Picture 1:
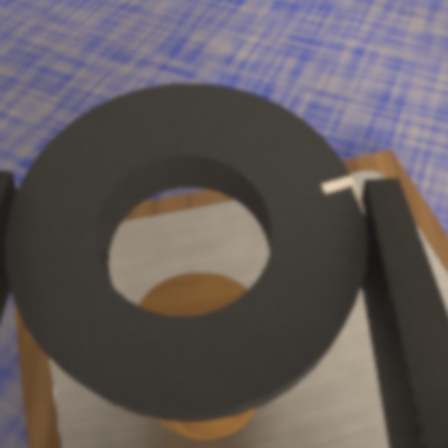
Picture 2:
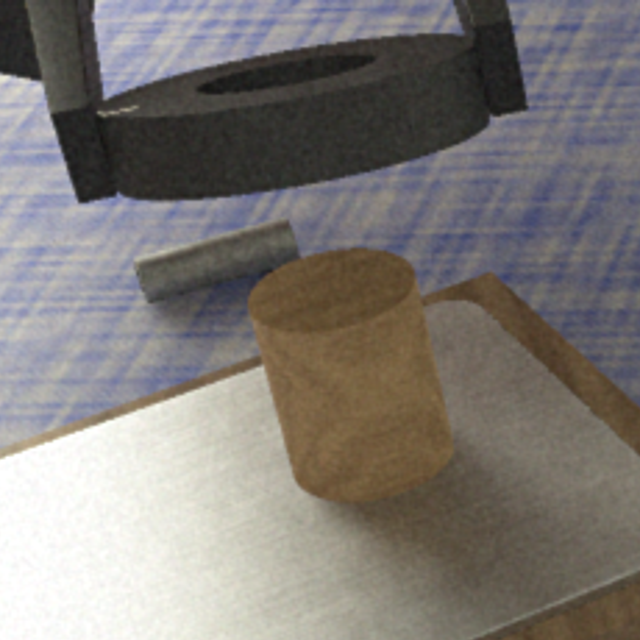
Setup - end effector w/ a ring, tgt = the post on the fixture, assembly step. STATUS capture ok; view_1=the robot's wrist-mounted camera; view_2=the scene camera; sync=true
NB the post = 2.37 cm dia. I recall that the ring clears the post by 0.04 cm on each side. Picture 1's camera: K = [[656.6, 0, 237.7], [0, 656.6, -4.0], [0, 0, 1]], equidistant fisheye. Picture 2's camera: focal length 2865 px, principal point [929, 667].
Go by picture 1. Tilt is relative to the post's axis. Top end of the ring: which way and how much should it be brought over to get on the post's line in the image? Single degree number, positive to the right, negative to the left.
2.6°
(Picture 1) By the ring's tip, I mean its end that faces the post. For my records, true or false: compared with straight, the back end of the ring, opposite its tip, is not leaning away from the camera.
True
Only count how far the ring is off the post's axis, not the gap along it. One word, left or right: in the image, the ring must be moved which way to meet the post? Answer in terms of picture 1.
right
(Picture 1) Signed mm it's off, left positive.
0.9 mm
